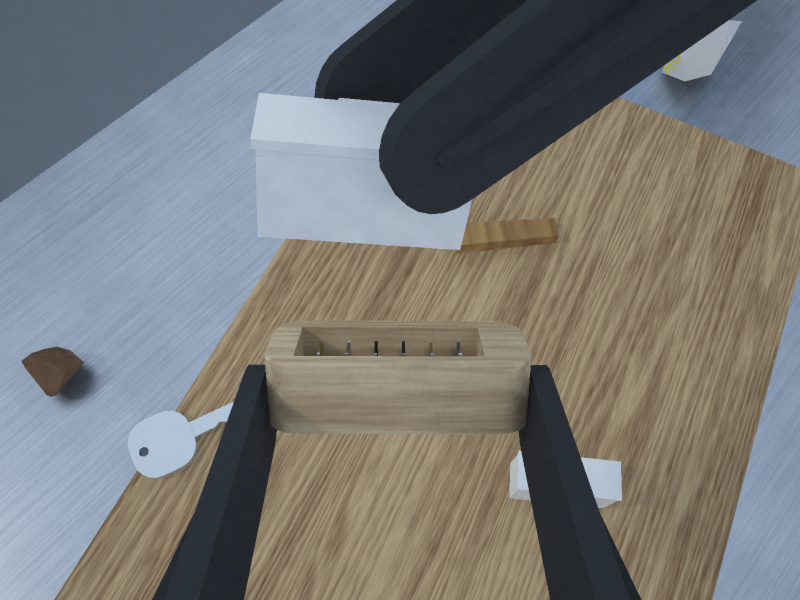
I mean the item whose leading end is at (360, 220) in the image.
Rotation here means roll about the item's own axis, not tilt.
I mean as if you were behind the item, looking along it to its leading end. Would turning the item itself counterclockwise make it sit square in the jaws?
yes

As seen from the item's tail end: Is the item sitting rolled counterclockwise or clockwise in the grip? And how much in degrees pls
clockwise, 24.5 deg

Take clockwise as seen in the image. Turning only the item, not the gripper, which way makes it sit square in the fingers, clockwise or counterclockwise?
counterclockwise

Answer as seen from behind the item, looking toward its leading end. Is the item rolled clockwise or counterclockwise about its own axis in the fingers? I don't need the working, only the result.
clockwise
